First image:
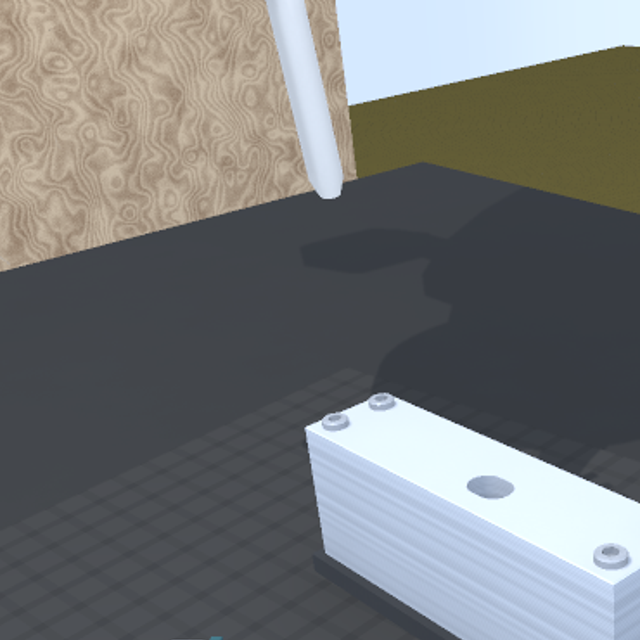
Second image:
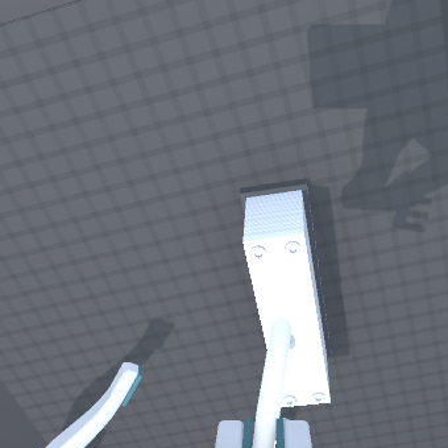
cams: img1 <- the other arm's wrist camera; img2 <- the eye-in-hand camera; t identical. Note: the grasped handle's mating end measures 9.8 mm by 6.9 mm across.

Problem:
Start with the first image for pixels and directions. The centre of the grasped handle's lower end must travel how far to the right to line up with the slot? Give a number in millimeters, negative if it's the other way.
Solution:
28.7
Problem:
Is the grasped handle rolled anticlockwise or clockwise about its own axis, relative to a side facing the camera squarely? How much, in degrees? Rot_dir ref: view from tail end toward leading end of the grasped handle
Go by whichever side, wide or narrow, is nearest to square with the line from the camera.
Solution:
19 deg anticlockwise
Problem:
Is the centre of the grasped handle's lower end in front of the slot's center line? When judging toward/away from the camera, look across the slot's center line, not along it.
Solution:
No
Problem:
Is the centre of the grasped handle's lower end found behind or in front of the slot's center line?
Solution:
Behind
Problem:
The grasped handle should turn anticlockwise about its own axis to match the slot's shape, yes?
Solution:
Yes
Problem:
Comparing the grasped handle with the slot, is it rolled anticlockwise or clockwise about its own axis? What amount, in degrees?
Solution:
13 deg clockwise
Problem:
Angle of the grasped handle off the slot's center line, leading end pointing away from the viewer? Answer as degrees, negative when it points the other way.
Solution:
3
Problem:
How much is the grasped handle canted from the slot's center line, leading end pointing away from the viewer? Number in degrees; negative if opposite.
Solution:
3
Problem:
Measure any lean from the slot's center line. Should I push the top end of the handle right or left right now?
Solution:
Right
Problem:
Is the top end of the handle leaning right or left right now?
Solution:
Left
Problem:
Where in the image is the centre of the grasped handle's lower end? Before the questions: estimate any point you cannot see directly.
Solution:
(330,195)
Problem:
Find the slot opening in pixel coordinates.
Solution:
(490,486)
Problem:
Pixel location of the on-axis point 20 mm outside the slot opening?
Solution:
(484,403)
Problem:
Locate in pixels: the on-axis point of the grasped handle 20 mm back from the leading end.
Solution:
(309,108)
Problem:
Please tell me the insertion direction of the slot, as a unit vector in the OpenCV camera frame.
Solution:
[0.08, 0.87, 0.48]
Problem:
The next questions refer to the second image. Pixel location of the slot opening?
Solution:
(286,341)
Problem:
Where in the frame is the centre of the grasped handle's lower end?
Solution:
(282,322)
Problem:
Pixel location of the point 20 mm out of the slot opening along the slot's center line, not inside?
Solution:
(286,371)
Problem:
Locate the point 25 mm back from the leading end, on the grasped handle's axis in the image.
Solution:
(274,372)
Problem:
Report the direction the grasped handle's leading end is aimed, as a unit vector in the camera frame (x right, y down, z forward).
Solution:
[0.12, -0.63, 0.76]
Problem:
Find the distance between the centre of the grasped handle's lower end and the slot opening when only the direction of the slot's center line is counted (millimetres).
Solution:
54.1
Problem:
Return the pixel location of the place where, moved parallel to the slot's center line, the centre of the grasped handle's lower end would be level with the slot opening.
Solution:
(281,238)
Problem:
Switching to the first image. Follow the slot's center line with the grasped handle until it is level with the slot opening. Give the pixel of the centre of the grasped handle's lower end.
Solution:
(358,405)
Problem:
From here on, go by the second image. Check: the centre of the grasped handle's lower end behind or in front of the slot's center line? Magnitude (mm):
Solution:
56.6 mm in front
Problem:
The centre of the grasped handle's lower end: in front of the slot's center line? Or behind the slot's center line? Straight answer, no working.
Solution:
In front
